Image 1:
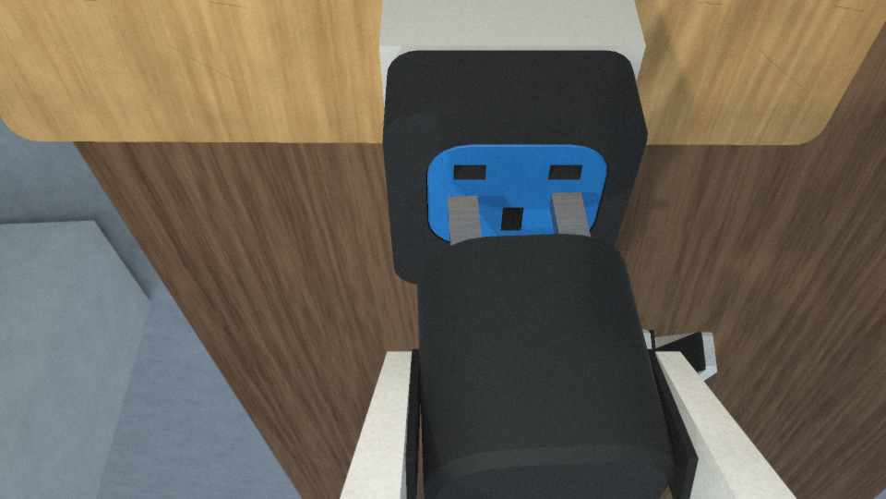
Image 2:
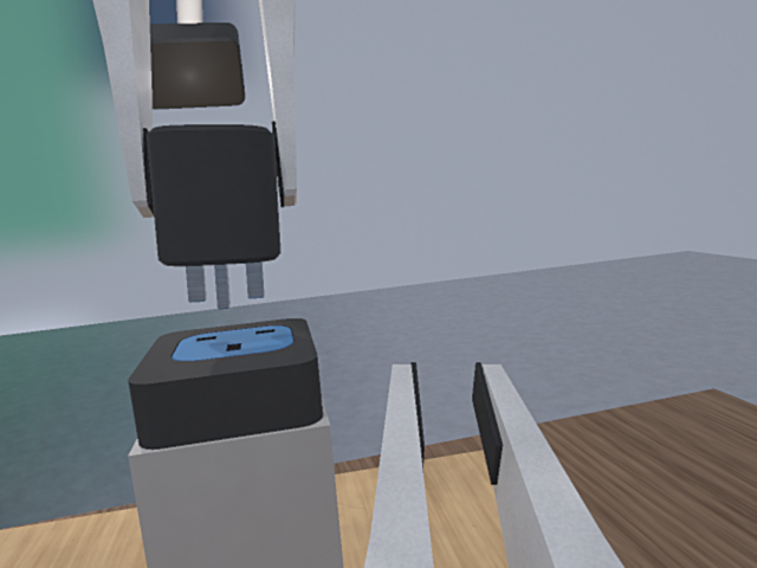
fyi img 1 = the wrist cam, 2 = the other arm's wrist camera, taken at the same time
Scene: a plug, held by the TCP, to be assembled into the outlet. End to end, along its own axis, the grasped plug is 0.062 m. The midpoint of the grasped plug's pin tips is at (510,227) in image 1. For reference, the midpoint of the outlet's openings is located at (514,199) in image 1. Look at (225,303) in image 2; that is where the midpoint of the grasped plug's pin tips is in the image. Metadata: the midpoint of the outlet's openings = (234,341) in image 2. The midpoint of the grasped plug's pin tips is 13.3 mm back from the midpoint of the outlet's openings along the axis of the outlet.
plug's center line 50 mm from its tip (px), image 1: (538,437)
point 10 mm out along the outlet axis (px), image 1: (516,232)
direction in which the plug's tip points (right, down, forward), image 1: [-0.05, -0.78, 0.62]
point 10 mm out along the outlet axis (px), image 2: (231,315)
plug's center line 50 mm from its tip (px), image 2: (215,166)
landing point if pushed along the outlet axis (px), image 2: (230,338)
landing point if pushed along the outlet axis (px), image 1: (507,183)
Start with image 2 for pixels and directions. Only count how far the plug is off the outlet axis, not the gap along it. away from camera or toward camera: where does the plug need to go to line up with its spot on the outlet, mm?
toward camera, 6 mm
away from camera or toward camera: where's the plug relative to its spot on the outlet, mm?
away from camera, 6 mm
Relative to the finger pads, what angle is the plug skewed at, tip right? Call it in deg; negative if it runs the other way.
-3
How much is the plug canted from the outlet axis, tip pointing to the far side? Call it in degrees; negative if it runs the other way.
-1
